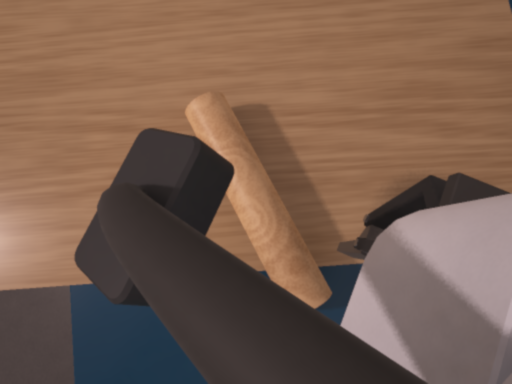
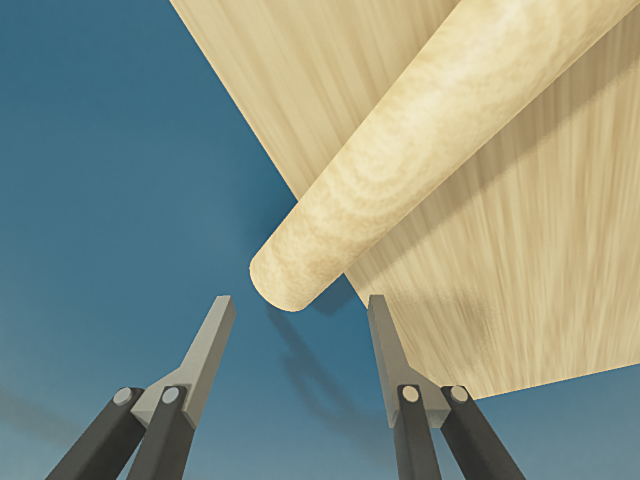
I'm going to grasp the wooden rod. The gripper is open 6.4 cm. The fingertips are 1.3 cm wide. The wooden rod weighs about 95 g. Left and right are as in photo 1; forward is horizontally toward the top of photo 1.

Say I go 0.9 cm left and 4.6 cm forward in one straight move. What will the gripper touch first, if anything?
The wooden rod
